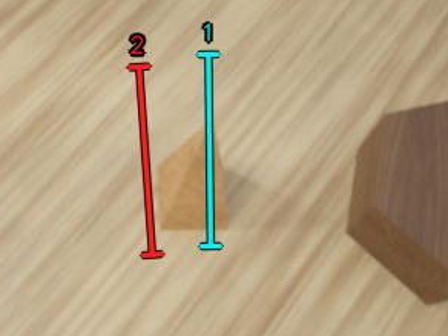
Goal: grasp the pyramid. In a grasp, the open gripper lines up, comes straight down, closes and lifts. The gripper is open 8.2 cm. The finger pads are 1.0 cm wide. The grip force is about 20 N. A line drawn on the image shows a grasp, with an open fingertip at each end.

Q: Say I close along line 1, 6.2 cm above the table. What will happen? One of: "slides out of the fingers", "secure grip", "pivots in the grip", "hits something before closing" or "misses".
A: secure grip
